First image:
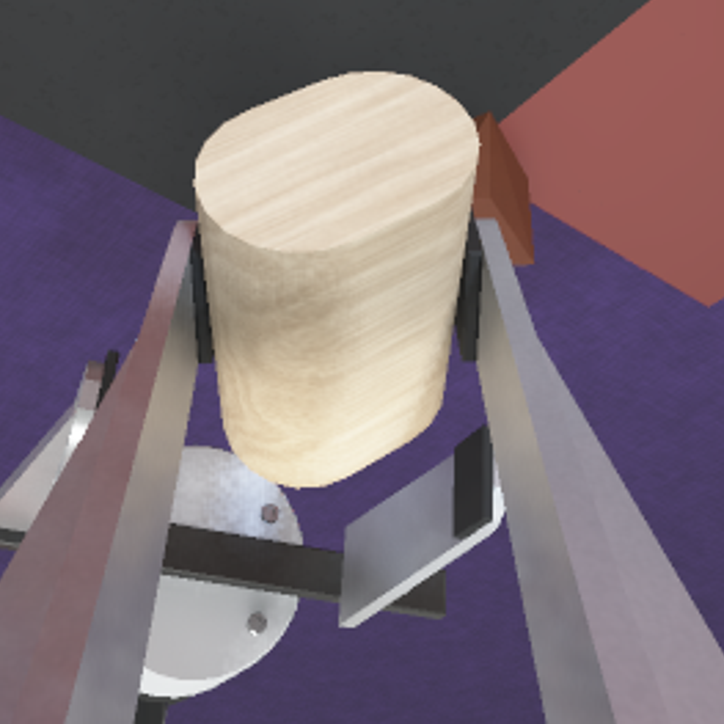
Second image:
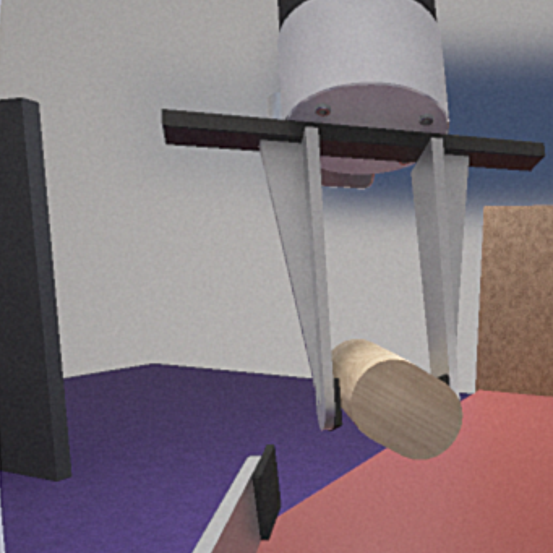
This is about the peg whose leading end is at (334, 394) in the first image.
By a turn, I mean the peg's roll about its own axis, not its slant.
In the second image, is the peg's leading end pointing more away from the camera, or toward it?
toward
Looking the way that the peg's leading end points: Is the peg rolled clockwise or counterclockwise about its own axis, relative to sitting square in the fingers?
counterclockwise
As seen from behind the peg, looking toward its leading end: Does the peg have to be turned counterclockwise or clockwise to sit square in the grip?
clockwise
